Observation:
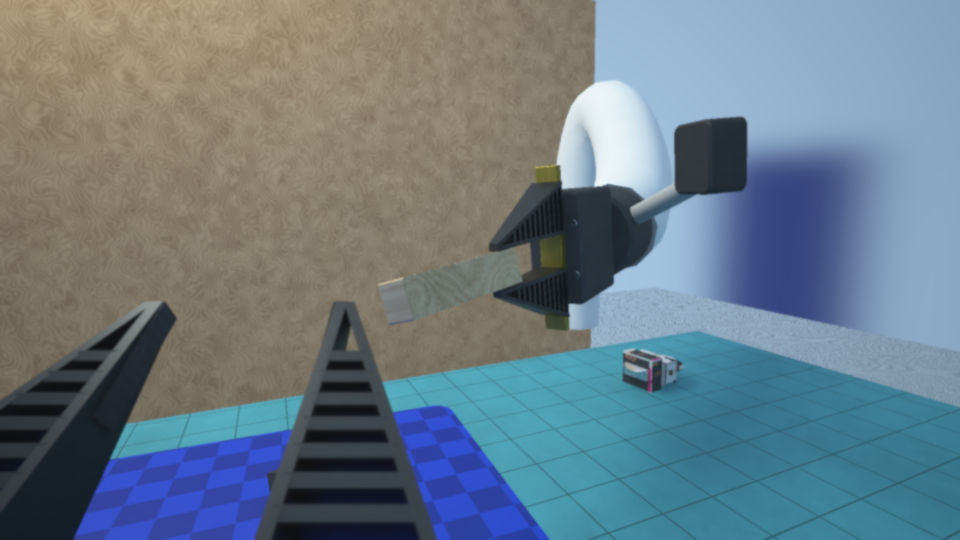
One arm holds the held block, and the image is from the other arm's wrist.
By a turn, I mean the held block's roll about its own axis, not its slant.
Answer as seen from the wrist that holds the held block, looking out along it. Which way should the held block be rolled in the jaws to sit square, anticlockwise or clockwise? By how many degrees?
Anticlockwise, 13°
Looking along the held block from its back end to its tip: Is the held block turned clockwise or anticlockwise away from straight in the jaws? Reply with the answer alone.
Clockwise
